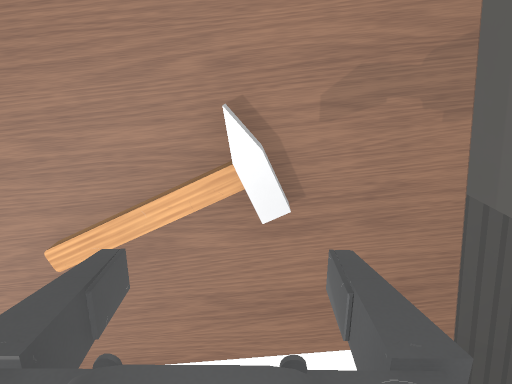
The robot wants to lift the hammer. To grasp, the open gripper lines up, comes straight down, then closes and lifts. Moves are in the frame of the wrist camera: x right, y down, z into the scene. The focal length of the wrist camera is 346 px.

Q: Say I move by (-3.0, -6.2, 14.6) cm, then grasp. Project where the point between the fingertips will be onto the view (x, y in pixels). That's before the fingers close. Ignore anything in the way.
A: (205, 148)

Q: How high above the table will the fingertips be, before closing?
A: 0.7 cm

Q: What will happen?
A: A finger hits the hammer on the way in.
